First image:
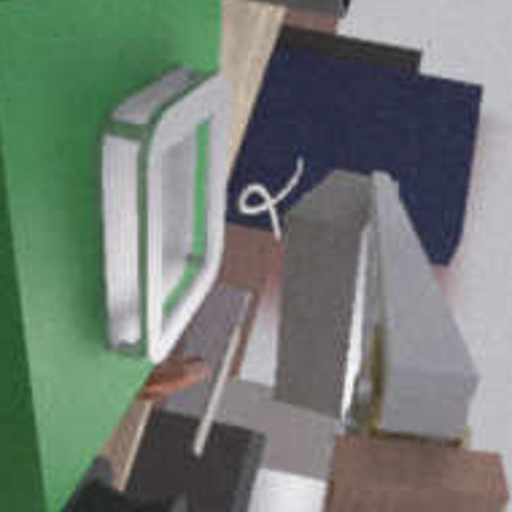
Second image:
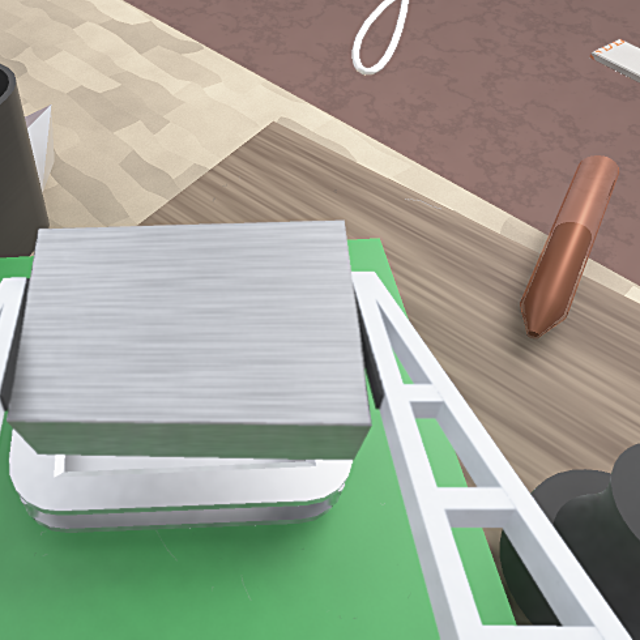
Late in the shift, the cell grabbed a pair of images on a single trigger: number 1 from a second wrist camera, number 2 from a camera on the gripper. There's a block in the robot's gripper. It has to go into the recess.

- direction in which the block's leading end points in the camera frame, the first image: [-0.96, -0.19, 0.21]
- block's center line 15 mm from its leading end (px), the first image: x=352, y=291
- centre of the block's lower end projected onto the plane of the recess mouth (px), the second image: x=192, y=451
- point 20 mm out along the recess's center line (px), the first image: x=250, y=231
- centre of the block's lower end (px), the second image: x=192, y=360
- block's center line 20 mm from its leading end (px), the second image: x=184, y=316
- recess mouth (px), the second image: x=179, y=391
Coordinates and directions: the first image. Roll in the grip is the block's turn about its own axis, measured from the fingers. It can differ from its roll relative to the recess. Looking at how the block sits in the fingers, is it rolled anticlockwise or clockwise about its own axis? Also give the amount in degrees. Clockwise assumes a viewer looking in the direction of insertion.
clockwise, 2 degrees
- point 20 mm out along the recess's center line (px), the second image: x=178, y=350
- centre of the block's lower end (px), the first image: x=305, y=280
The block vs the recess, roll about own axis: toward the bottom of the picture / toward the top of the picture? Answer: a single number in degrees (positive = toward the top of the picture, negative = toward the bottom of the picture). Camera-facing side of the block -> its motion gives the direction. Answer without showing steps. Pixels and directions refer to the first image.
5
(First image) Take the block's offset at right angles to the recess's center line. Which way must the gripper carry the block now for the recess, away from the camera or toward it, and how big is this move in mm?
Away from the camera, 13.0 mm.
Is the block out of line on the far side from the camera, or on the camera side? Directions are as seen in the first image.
On the camera side, 13.0 mm.
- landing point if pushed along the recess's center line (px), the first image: x=168, y=252
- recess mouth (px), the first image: x=191, y=219
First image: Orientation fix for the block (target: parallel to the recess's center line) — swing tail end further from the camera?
yes
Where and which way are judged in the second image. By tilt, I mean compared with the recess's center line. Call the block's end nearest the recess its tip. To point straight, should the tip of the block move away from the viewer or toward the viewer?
toward
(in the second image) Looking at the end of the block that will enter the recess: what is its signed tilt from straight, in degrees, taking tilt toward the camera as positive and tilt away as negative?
-9°
